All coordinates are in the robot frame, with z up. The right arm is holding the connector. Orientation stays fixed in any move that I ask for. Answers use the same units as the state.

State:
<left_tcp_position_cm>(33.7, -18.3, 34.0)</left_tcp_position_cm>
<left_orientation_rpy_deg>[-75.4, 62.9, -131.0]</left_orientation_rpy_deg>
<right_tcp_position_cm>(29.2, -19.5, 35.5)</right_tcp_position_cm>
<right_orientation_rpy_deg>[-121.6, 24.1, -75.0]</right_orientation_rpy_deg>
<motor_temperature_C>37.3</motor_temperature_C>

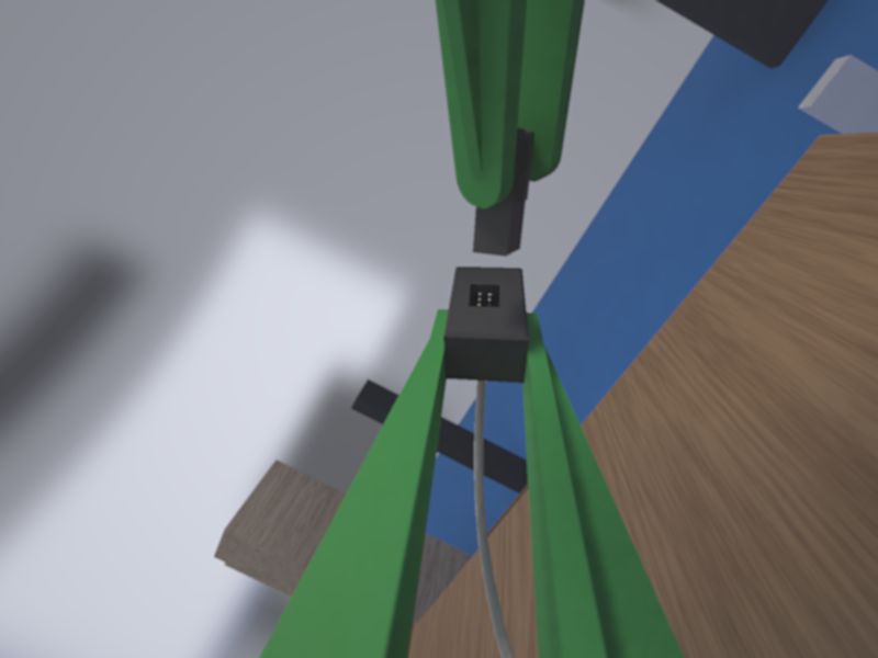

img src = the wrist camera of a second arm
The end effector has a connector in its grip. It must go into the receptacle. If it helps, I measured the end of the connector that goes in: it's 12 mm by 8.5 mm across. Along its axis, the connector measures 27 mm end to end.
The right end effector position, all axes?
(29.2, -19.5, 35.5)
